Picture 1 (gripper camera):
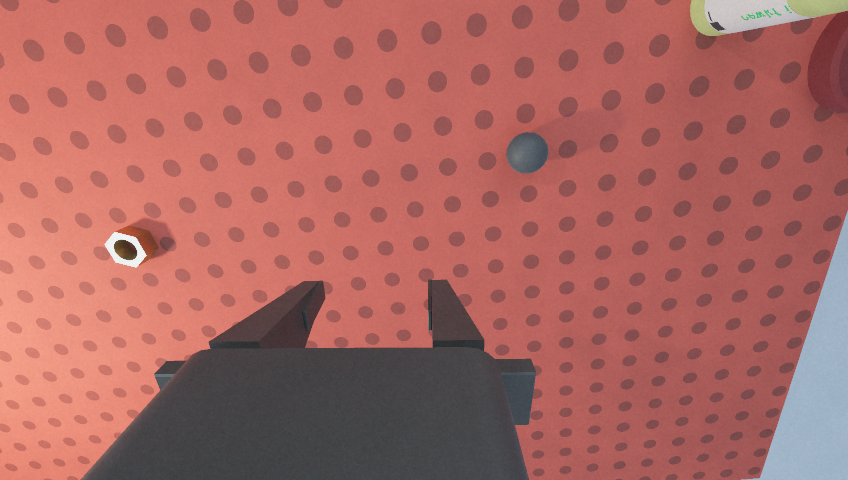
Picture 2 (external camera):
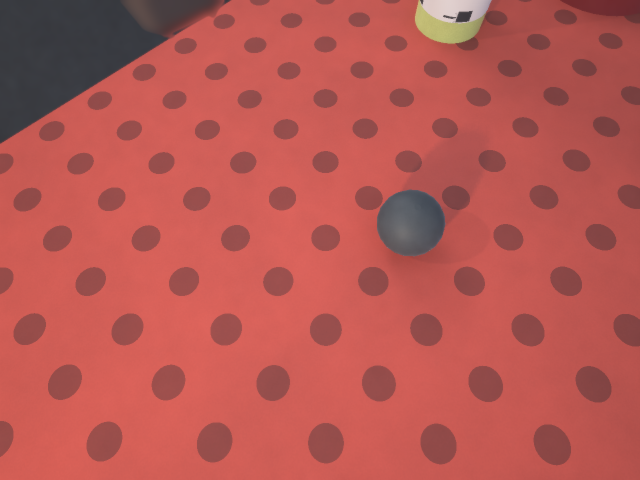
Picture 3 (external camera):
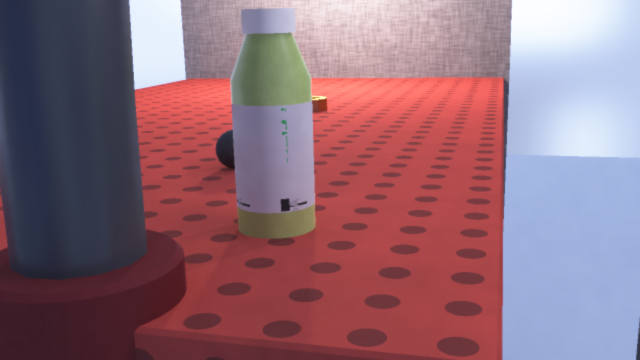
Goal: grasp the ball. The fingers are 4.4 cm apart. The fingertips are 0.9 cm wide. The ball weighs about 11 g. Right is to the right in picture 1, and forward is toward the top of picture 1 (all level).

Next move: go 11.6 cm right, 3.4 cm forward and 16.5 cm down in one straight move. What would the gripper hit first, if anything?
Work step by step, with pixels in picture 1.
Path of the gripper's tip: [376, 288] to [543, 149]
Height above the table: 18.0 cm to 1.5 cm
After 19.5 cm, a finger hits the ball at [510, 156].
Answer: The ball
